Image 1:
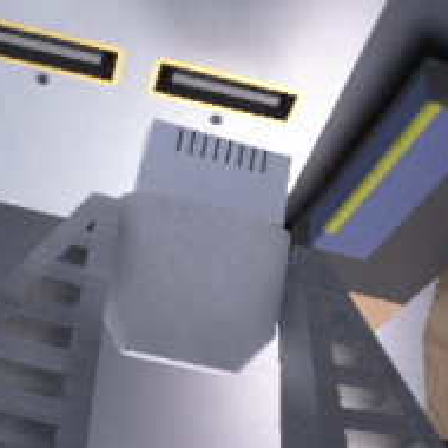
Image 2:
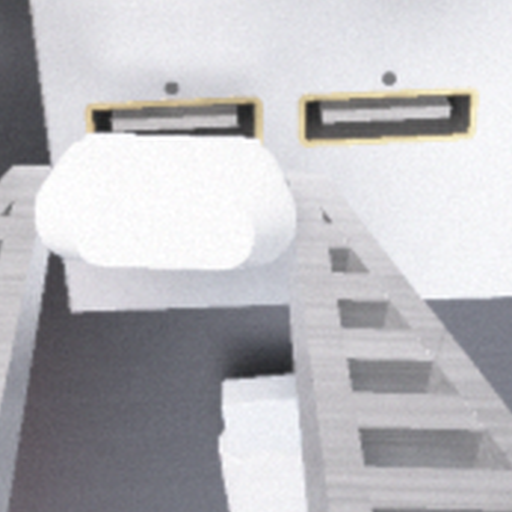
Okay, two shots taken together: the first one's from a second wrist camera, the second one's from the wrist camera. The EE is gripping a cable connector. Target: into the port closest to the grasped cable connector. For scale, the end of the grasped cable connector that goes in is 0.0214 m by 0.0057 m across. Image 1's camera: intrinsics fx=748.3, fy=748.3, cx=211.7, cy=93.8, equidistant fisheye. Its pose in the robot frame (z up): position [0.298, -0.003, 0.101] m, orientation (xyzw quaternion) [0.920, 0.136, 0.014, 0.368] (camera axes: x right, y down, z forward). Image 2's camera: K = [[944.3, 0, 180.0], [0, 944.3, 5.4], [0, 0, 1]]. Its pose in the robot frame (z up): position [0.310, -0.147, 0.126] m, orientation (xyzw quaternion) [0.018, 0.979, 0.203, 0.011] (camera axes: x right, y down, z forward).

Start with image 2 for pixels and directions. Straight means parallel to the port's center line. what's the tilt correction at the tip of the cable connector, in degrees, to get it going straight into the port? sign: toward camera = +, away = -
+21°

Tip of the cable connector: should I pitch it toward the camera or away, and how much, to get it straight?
Toward, 21°
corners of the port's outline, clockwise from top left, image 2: (91, 109), (255, 102), (256, 143), (95, 150)
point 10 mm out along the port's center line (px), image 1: (221, 139)
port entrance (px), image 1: (225, 93)

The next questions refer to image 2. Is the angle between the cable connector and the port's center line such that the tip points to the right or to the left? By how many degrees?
right, 1 deg

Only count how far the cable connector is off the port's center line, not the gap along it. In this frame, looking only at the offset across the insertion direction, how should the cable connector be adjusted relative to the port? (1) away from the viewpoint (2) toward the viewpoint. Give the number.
1

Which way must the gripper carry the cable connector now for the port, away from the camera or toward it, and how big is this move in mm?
Away from the camera, 1.2 mm.
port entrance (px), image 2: (174, 126)
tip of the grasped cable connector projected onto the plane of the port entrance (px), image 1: (223, 98)
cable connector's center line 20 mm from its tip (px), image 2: (167, 198)
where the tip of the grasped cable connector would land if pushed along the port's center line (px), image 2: (174, 118)
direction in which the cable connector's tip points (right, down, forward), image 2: [0.02, -0.05, 1.00]
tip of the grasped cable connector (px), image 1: (219, 143)
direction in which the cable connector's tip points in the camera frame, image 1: [0.17, -0.88, 0.45]
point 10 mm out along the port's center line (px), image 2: (172, 167)

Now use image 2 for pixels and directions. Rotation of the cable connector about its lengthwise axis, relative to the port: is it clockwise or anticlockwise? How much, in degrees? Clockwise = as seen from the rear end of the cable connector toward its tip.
clockwise, 4 deg

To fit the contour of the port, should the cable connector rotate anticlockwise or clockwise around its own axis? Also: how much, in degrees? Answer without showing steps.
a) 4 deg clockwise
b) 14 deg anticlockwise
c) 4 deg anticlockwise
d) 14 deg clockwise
c
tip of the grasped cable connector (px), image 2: (172, 158)
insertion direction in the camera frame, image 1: [0.07, -0.68, 0.73]
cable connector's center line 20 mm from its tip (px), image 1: (195, 273)
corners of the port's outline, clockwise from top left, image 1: (160, 62), (299, 95), (286, 122), (152, 91)
